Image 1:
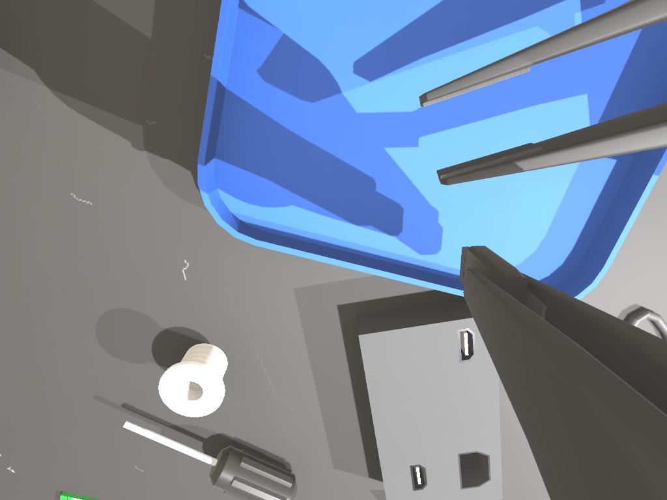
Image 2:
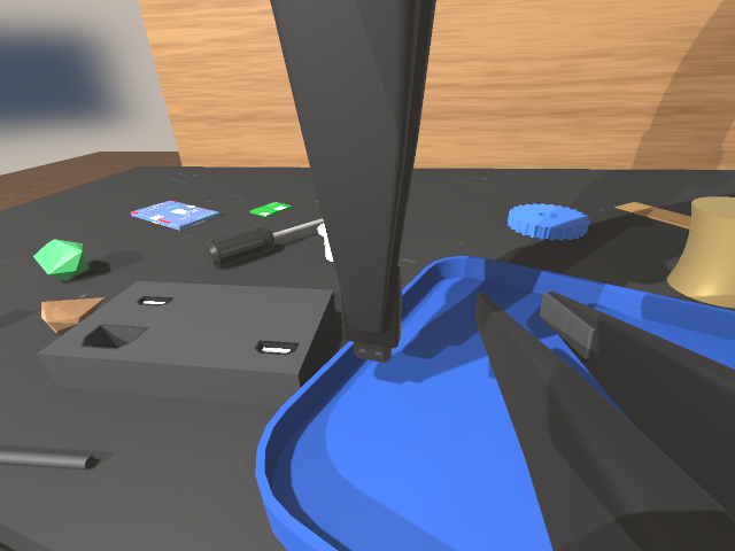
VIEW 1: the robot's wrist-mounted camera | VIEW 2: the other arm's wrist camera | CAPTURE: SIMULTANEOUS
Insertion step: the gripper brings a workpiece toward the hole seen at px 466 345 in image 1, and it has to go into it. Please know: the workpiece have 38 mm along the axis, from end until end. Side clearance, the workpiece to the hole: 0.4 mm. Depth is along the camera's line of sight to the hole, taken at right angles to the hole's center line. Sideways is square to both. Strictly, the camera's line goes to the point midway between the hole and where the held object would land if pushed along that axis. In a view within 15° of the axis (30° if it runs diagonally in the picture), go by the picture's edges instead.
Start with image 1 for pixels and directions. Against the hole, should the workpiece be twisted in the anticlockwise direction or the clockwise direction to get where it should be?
anticlockwise
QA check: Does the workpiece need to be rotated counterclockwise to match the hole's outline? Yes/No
Yes
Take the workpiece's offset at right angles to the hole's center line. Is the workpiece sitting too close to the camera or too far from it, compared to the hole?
Too close
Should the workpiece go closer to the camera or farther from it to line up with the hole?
Farther
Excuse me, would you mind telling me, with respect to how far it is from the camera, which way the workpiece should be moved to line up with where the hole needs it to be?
Farther from the camera
